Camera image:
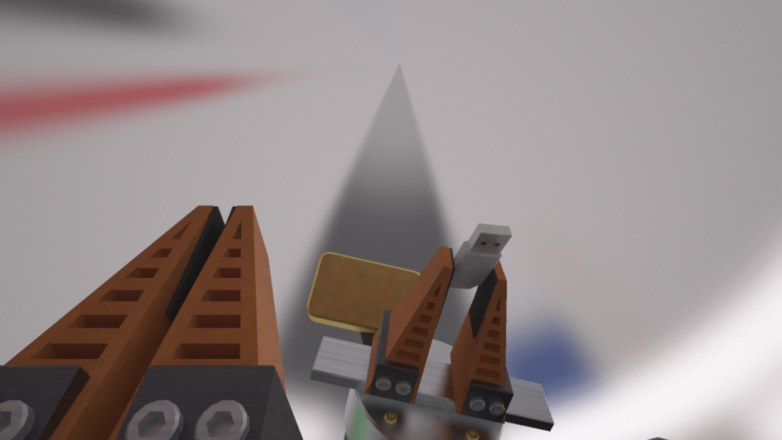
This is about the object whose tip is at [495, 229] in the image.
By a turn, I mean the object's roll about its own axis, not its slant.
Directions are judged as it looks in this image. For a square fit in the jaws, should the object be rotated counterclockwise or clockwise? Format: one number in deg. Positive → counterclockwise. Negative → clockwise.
-11
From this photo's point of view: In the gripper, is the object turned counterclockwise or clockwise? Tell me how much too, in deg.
11 degrees counterclockwise
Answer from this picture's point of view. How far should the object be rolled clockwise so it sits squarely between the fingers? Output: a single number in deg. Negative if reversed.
11
